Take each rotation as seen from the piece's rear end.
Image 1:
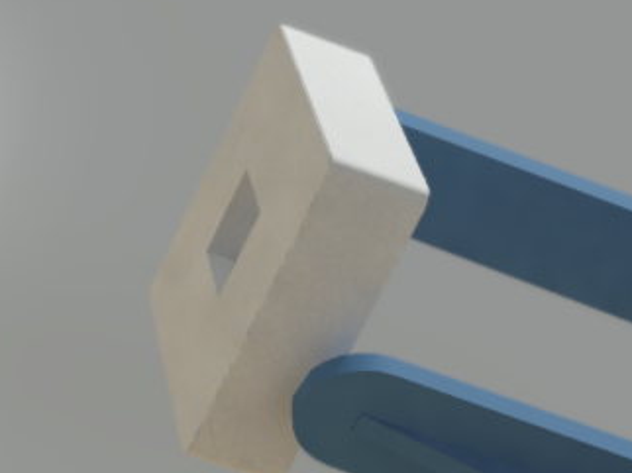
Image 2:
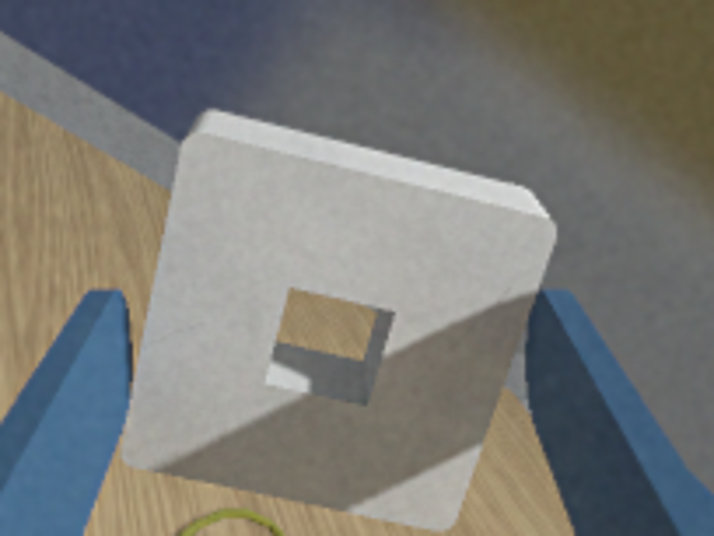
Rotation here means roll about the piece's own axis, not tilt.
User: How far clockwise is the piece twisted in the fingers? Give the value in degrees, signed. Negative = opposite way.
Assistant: +14
